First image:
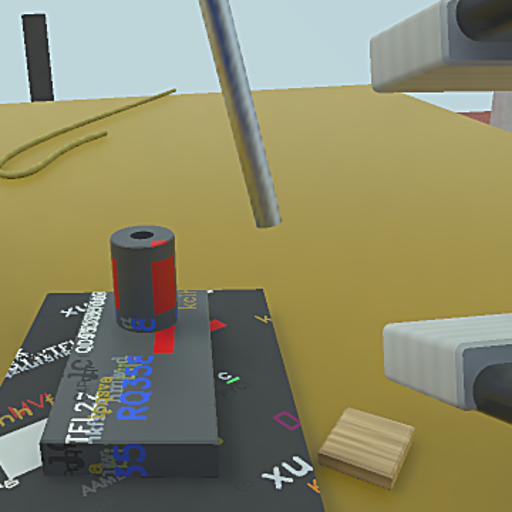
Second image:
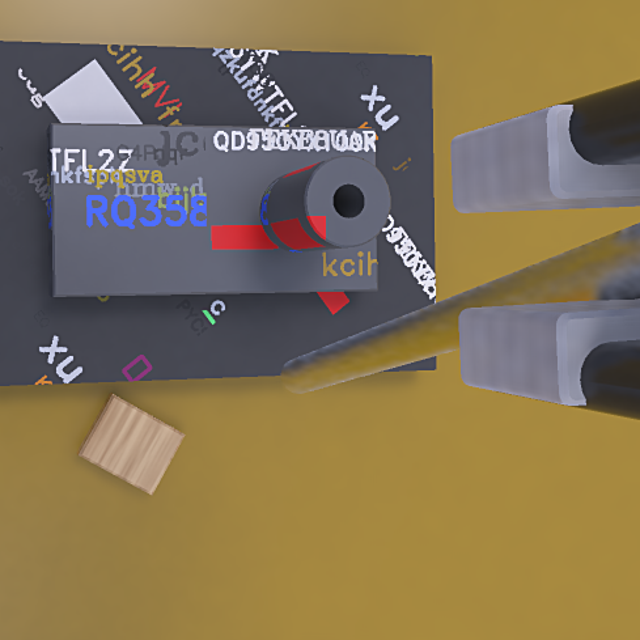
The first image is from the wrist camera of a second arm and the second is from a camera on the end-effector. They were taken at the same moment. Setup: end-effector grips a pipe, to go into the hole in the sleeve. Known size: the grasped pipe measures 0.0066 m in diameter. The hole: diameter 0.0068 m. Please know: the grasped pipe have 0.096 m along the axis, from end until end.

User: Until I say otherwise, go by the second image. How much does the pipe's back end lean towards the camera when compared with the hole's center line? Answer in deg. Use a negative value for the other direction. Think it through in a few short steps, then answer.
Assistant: If it were straight, the pipe would be seen about 23° from end-on
It's seen about 23° from end-on
Its back end leans 23 - 23 = 0°
Answer: 0
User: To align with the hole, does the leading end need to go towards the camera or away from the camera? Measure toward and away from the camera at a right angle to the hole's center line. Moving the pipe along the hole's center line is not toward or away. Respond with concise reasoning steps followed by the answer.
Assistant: The second image: leading end at [297, 376], hole at [348, 201]
The first image: leading end at [269, 223], hole at [141, 235]
Let g be the gap along the axis, d the offset away from the second image's camera, and s the offset downward in the second image
s ≈ 33.8 mm
In the second image it looks -15.5 mm out along the axis: 0.44 g + 0.88 d - 0.2 s = -15.5
In the first image it looks 1.1 mm out along the axis: 0.94 g + 0.33 d - 0.04 s = 1.1
Solving: g = 7.4 mm, d = -13.6 mm
Answer: away
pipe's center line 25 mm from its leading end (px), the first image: [245, 127]
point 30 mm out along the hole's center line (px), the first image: [135, 129]
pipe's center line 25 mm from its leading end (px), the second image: [357, 356]
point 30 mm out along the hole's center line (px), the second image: [430, 182]
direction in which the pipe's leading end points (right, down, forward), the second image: [-0.18, 0.23, 0.96]
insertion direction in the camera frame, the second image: [-0.17, 0.00, 0.98]
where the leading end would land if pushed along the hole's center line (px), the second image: [283, 372]
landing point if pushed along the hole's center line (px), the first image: [268, 249]
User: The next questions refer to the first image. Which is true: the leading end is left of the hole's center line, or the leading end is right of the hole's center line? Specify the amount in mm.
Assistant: 33.7 mm right
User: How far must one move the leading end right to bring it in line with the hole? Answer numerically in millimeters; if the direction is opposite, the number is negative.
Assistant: -33.7
